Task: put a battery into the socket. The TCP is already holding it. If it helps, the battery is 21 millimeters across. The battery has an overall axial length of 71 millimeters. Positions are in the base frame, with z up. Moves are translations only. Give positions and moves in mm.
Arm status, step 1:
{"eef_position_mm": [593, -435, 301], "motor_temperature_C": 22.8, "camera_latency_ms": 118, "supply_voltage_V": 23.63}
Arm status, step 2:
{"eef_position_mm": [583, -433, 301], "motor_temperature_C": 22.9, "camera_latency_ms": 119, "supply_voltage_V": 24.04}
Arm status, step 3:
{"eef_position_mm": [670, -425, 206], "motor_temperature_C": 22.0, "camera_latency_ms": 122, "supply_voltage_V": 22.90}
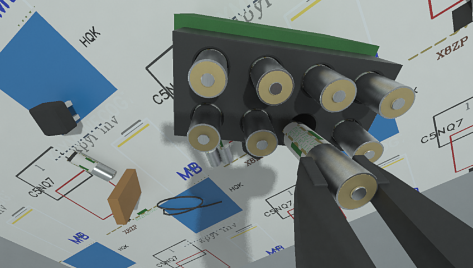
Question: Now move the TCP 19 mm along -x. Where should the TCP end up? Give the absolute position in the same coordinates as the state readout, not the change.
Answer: [651, -425, 206]

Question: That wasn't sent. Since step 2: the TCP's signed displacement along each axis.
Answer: [87, 8, -95]
